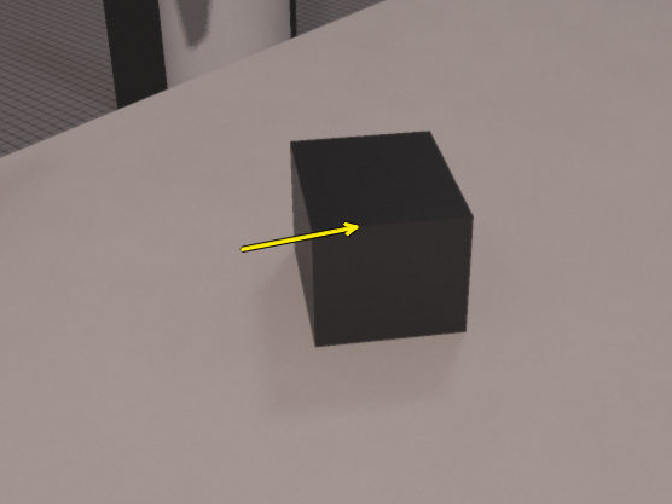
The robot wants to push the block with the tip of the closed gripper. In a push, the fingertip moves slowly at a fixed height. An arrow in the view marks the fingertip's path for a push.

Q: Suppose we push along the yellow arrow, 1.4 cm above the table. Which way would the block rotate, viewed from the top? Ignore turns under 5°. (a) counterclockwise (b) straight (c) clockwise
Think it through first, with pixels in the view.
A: The push goes from [242, 249] to [355, 227].
In the view, it goes mostly right.
The center of mass is at [375, 233]. Projected to the push's height, it's at [375, 252].
The push's line passes above the center of mass.
Pushing right, above the center of mass, turns it clockwise.
Answer: c
